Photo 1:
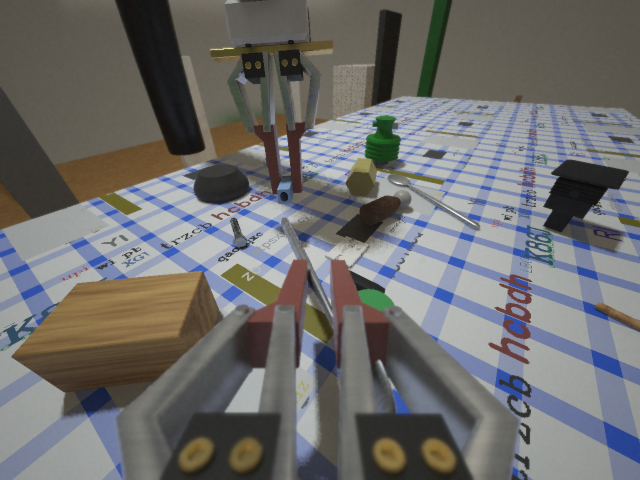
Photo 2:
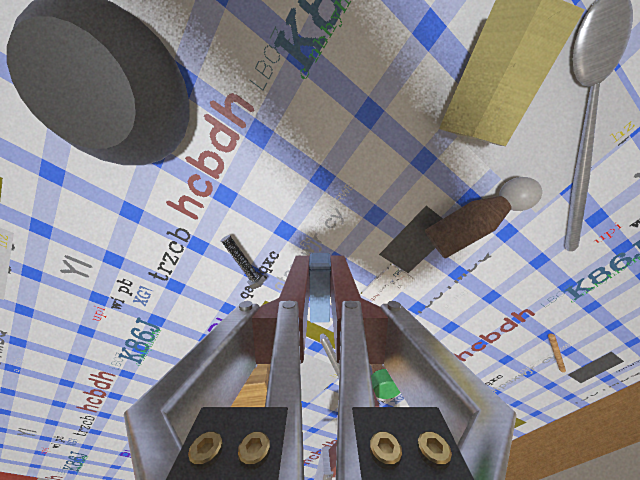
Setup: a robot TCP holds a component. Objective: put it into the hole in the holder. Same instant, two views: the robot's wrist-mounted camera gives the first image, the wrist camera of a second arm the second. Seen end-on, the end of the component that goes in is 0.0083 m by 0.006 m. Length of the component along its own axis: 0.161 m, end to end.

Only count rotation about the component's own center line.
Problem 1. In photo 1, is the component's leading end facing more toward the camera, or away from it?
away

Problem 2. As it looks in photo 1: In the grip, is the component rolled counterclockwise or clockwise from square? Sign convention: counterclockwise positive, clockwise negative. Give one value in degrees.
-18

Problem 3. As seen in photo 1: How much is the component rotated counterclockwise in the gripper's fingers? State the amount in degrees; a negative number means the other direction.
-18
